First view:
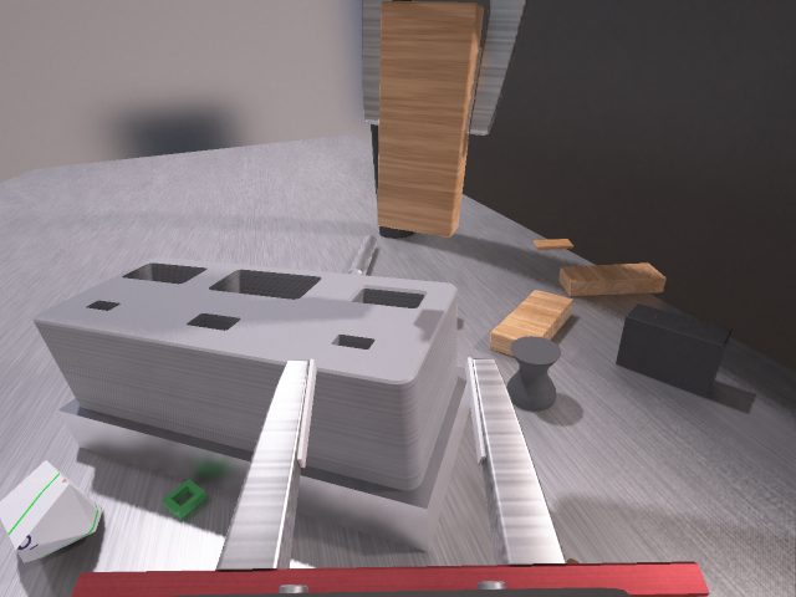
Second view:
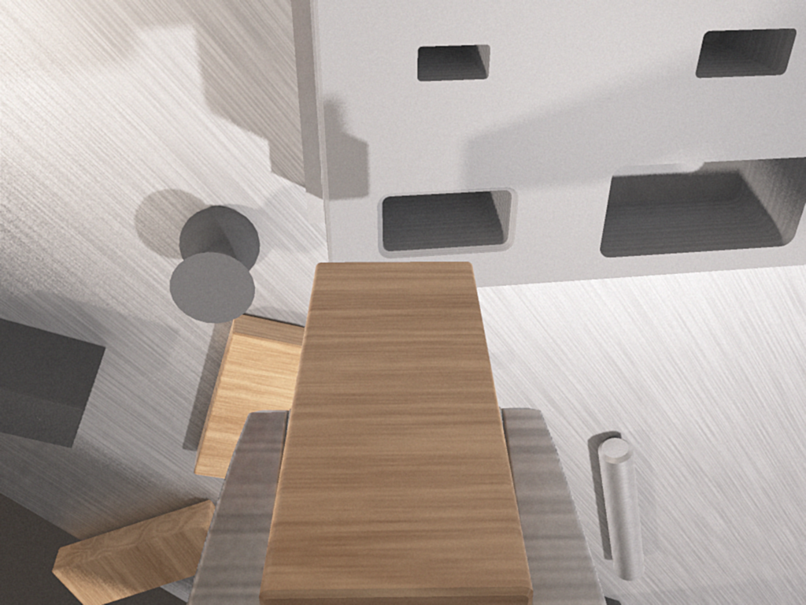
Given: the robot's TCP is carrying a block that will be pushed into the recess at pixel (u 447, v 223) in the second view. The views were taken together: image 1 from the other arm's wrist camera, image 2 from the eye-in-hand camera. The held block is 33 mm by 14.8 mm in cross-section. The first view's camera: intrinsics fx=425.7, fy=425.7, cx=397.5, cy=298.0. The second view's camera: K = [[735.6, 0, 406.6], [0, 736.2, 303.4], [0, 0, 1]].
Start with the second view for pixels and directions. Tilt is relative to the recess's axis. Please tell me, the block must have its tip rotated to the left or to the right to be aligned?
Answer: To the left.
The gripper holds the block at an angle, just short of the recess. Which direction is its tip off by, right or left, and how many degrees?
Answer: Right, 6 degrees
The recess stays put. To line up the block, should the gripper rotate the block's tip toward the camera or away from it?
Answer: Rotate the tip 2° toward the camera.
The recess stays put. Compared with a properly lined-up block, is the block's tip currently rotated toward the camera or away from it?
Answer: The tip is rotated 2° away from the camera.
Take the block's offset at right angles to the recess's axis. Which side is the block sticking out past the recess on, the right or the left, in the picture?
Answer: left
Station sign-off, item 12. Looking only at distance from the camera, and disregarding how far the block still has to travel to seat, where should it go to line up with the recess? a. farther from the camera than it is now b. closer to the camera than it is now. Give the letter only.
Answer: a
